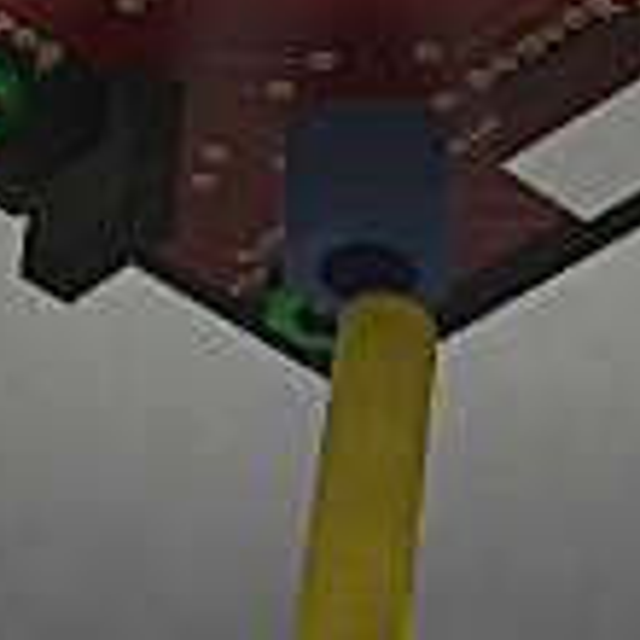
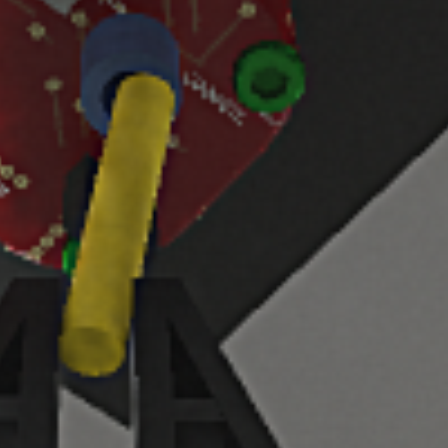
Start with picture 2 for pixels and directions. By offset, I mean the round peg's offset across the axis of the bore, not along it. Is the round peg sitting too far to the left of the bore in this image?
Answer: No
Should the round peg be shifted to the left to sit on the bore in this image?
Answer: Yes
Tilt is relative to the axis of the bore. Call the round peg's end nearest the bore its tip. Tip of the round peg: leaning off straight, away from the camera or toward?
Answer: Toward
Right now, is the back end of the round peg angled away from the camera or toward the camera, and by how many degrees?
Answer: Away from the camera, 8 degrees
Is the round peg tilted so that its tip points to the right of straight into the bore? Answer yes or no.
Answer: yes
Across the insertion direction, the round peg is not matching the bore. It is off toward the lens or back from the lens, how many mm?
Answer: Toward the lens, 1 mm.
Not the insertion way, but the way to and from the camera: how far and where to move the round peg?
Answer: 1 mm farther from the camera
